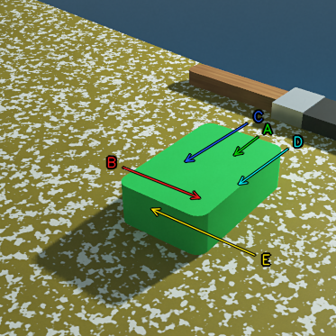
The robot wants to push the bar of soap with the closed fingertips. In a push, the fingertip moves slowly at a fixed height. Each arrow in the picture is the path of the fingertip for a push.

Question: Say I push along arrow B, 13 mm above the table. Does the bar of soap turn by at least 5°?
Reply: Yes.
